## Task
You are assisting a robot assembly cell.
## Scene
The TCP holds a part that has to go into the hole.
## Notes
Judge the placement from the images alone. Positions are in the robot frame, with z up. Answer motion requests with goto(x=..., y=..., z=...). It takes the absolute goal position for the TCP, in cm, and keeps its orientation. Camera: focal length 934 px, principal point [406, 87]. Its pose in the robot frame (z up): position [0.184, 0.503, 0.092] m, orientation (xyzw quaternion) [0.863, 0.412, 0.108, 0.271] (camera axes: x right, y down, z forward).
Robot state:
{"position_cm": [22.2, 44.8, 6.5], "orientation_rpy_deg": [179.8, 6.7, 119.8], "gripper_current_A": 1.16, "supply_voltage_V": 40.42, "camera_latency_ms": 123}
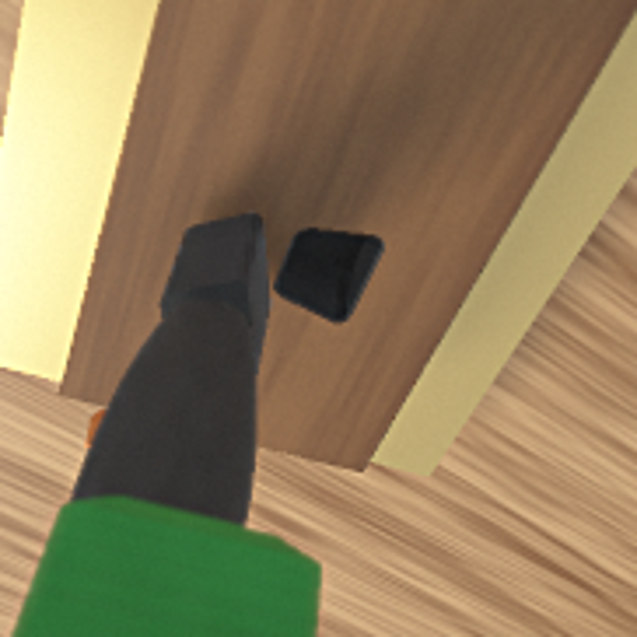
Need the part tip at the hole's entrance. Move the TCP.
goto(x=23.0, y=45.4, z=6.4)
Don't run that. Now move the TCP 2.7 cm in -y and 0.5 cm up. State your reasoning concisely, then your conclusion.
Now at [22.2, 44.8, 6.5]
Move by [0.0, -2.7, 0.5]
x: 22.2 + 0.0 = 22.2
y: 44.8 - 2.7 = 42.1
z: 6.5 + 0.5 = 7.0
So: goto(x=22.2, y=42.1, z=7.0)
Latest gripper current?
1.16 A
